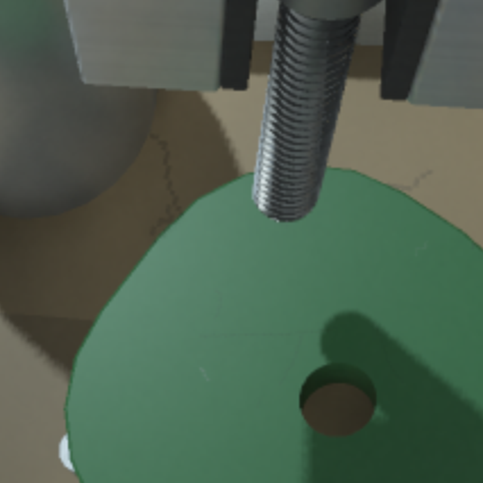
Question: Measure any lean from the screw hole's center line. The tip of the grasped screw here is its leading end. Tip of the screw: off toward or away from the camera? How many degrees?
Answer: Toward, 4°
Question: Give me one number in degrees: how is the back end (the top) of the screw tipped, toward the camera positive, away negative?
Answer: -4°
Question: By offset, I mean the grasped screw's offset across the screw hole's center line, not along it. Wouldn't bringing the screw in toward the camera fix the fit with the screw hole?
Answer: Yes
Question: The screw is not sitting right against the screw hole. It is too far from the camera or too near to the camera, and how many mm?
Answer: Too far from the camera, by 15 mm.
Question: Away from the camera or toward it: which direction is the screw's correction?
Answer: Toward the camera.
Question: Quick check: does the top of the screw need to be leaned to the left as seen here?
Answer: Yes.
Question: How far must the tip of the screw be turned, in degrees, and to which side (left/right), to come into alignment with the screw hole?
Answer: 7 degrees, right
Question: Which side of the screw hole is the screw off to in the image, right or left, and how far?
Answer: Left, 4 mm
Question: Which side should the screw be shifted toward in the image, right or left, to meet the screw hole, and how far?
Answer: Right, 4 mm
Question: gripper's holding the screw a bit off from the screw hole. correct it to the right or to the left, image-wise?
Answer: to the right
